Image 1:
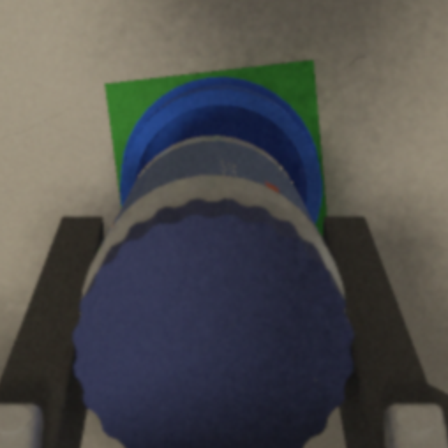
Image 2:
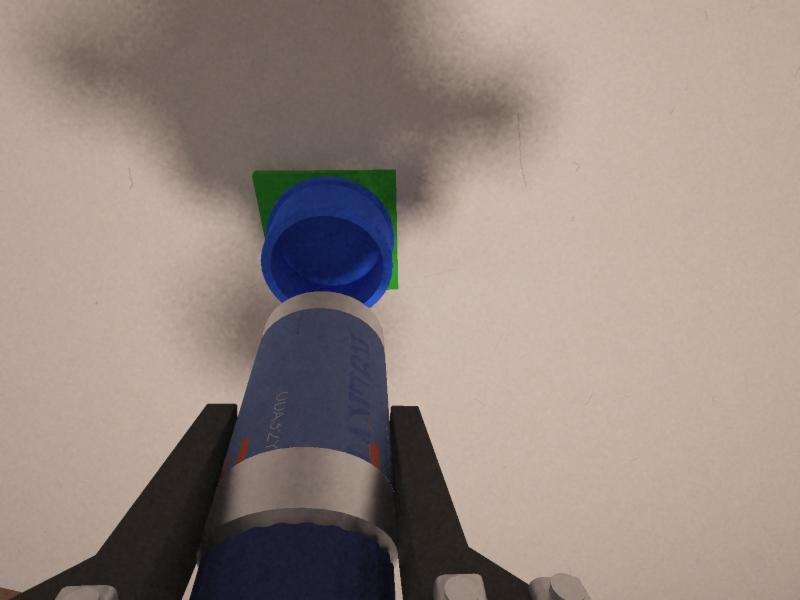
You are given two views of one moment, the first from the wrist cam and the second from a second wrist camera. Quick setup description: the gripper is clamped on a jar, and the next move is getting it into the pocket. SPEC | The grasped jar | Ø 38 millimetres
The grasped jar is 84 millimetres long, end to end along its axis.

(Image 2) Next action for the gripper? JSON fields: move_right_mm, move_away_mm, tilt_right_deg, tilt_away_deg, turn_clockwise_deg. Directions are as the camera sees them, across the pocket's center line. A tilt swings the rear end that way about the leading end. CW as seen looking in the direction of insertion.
{"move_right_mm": -1.9, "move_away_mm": -0.3, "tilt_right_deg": 0, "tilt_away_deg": 0, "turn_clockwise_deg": 0}
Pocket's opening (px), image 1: (220, 191)
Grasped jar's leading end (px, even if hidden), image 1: (213, 222)
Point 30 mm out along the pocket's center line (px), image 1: (221, 212)
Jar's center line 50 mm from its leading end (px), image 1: (213, 283)
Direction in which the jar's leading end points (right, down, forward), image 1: [0.00, -0.20, 0.98]
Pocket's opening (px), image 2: (327, 268)
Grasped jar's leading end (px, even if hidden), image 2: (325, 337)
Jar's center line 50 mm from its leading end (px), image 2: (310, 472)
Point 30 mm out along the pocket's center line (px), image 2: (322, 310)
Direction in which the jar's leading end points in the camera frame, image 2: [-0.07, -0.56, 0.83]
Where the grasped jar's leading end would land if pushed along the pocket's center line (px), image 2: (332, 269)
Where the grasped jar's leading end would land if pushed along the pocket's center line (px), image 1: (213, 189)
